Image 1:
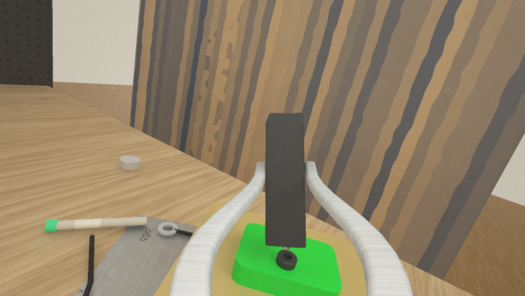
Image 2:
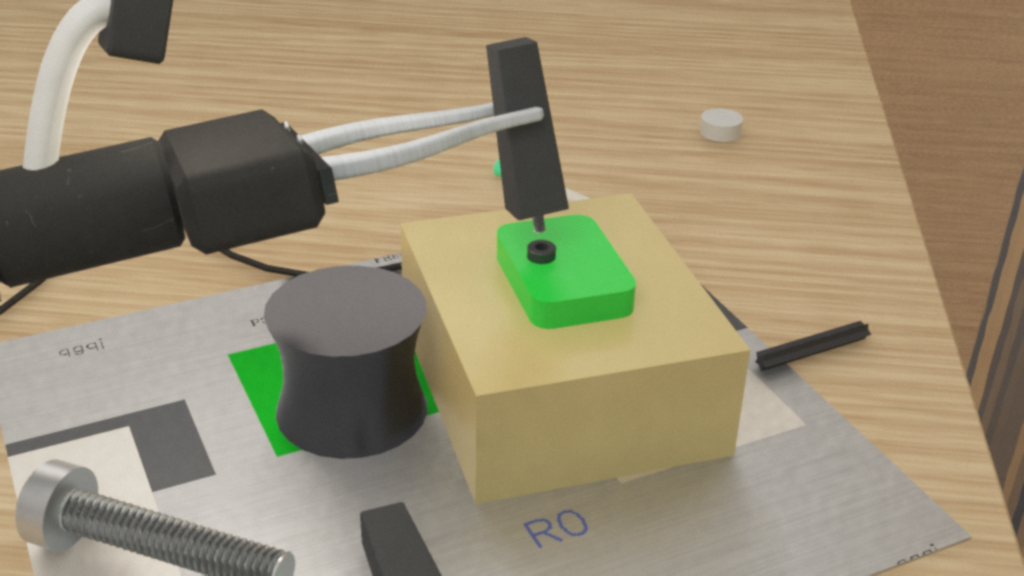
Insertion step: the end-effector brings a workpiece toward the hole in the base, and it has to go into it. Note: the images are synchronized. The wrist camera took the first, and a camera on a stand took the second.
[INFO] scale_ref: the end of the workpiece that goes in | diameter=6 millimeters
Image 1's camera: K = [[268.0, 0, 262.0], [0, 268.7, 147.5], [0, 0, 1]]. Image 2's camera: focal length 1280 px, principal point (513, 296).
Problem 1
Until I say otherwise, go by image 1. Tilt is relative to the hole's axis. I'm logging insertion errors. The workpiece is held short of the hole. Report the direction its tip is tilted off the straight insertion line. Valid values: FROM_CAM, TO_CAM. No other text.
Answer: FROM_CAM
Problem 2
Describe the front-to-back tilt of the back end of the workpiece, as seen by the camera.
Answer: Leaning toward the camera
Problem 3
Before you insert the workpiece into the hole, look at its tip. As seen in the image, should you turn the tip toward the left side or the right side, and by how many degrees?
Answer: The left side, 13.8 degrees
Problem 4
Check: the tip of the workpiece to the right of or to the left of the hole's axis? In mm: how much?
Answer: Left, 2.7 mm
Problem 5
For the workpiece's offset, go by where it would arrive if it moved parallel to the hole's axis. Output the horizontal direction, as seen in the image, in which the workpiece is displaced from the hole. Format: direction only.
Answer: left
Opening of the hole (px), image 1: (287, 256)
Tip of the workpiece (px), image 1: (286, 246)
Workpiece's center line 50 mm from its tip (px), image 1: (285, 183)
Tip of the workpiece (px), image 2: (540, 231)
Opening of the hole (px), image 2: (541, 246)
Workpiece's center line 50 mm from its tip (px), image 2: (524, 131)
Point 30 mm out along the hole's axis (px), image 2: (543, 192)
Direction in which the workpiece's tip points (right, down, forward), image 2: [0.15, 0.92, 0.35]
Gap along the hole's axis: 7.3 mm
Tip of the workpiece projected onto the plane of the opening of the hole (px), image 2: (539, 243)
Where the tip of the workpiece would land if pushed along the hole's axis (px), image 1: (283, 255)
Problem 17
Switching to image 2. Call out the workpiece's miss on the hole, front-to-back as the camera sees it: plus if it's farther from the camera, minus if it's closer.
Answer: +2.5 mm
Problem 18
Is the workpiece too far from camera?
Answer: Yes
